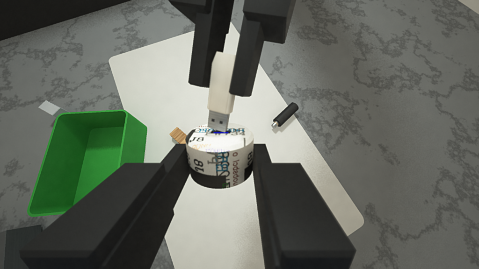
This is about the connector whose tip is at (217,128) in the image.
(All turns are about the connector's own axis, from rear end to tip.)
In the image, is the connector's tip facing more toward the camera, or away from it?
away
